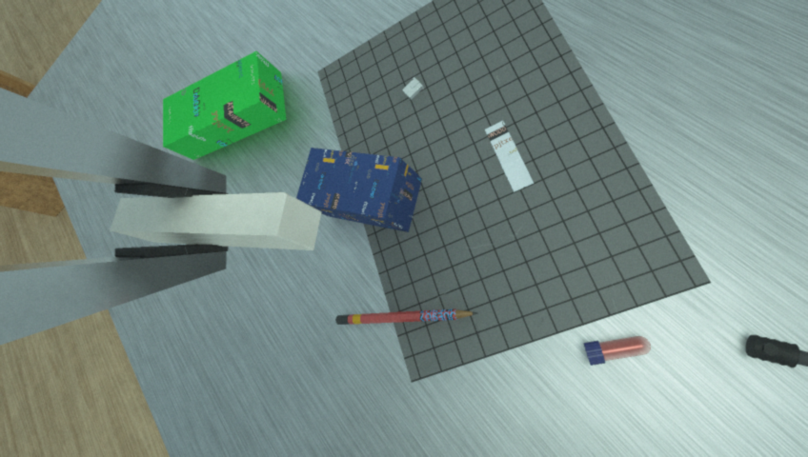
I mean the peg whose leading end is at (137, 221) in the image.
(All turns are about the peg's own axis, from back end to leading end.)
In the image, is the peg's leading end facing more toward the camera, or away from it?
Away

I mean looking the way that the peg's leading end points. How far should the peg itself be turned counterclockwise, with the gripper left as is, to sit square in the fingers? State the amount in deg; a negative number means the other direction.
16.7

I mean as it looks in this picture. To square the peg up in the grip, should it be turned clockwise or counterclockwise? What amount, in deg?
16.7° counterclockwise

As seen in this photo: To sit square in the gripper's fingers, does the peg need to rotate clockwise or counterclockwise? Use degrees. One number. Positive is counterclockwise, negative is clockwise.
16.7

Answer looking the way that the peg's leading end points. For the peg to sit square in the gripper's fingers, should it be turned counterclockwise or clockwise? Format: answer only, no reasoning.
Counterclockwise
